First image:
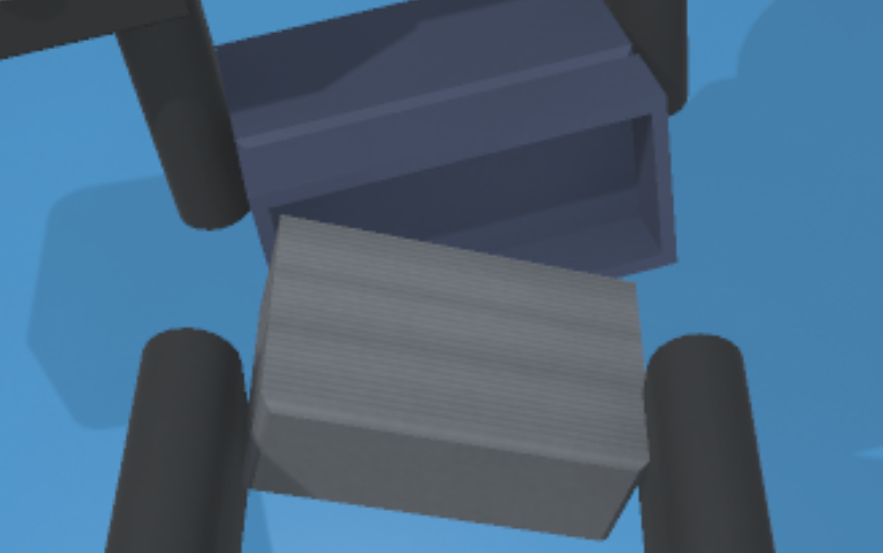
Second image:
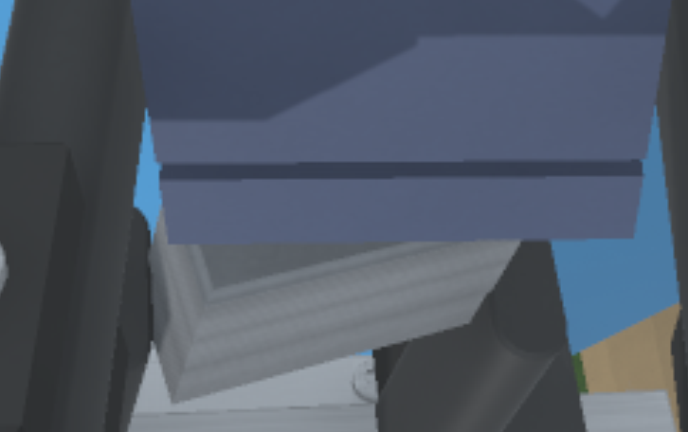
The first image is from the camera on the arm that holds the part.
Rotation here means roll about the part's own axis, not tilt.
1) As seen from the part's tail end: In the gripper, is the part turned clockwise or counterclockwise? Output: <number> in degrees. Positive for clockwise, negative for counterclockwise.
13.6

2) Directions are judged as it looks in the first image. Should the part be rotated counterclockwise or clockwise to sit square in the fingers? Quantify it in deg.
Counterclockwise, 13.6°

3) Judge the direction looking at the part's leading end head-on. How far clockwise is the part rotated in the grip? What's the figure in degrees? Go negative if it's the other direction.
-13.6

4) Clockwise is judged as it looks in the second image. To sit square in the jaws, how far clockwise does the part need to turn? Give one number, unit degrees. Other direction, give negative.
13.6
